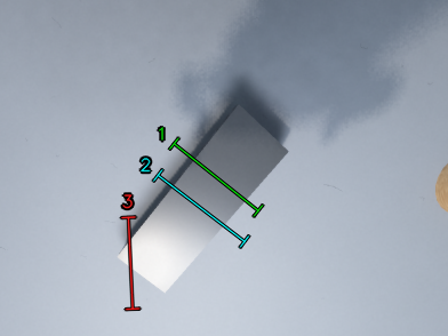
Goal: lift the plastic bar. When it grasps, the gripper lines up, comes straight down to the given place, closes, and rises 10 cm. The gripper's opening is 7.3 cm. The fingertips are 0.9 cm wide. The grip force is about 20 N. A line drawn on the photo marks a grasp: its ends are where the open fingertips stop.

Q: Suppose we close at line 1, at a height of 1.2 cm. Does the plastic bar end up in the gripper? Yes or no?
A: Yes
